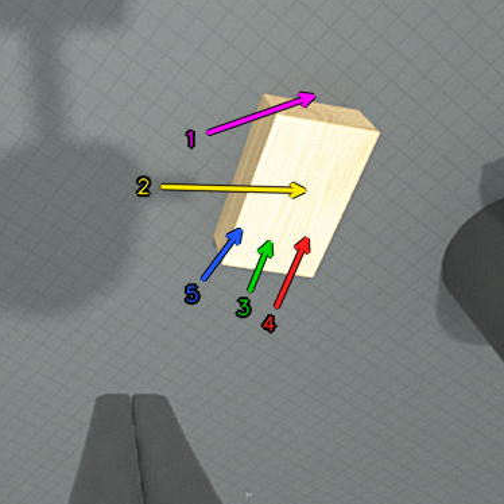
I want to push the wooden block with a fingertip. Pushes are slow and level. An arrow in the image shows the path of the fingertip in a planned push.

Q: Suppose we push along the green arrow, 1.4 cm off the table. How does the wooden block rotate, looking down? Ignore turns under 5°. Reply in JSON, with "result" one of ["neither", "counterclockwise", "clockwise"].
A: {"result": "neither"}
